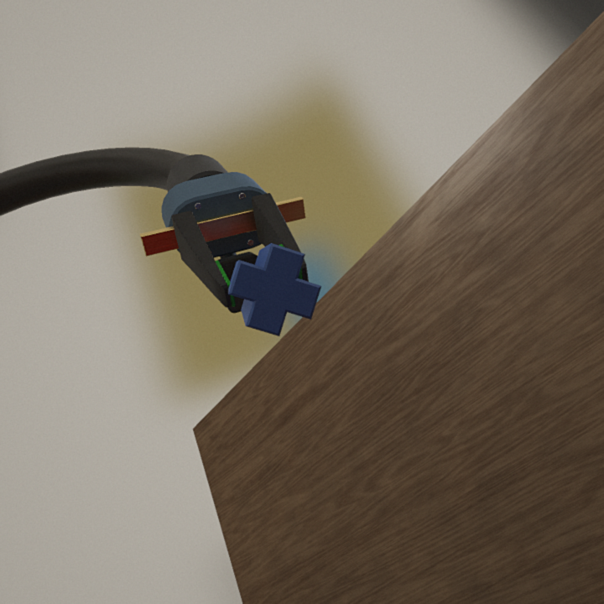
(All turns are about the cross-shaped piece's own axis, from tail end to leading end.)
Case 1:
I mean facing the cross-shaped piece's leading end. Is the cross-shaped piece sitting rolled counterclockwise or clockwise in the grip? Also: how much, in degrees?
clockwise, 32°
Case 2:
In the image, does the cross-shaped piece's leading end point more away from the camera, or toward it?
toward
